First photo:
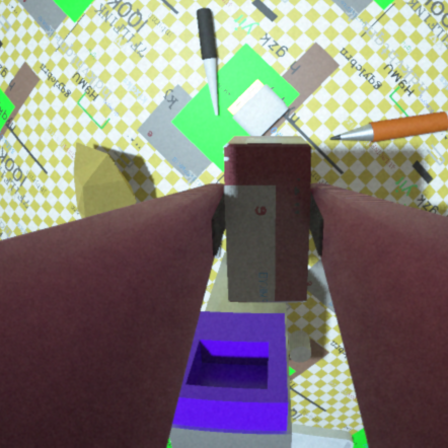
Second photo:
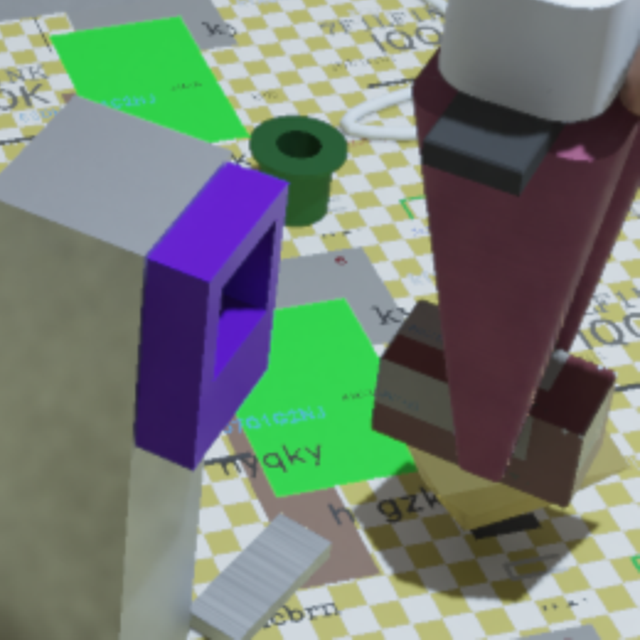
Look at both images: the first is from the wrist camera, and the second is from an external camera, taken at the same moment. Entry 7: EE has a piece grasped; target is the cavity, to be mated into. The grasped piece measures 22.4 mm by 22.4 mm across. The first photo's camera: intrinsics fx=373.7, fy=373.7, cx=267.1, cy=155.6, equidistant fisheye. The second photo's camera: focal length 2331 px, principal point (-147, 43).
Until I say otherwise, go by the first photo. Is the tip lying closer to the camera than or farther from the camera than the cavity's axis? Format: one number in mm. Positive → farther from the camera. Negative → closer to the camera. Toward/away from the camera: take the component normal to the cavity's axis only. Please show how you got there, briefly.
The first photo: tip at (267, 285), cavity at (230, 362)
The second photo: tip at (393, 363), cavity at (245, 299)
Let g be the gap along the axis, d the offset away from the first photo's camera, and s the offset to the right in the first photo
s ≈ 13.8 mm
In the first photo it looks 23.7 mm out along the axis: 0.77 g + 0.64 d - 0.04 s = 23.7
In the second photo it looks 1.2 mm across the axis (down is positive): 0.67 d + 0.75 s = 1.2
Solving: g = 42.8 mm, d = -13.7 mm
Final answer: -13.7

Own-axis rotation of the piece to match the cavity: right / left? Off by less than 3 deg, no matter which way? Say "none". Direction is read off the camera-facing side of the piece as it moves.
none
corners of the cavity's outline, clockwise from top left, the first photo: (199, 339), (268, 342), (267, 389), (185, 384)
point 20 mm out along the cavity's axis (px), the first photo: (227, 322)
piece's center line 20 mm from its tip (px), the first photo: (267, 226)
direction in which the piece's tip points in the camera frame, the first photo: [0.00, 0.99, 0.14]
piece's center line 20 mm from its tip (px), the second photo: (478, 396)
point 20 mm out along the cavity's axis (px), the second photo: (322, 329)
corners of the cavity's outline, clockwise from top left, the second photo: (276, 218), (266, 310), (213, 382), (221, 288)
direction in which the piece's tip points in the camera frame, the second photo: [-0.83, -0.30, 0.46]
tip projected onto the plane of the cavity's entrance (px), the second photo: (221, 296)
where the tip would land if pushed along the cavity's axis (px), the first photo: (267, 384)
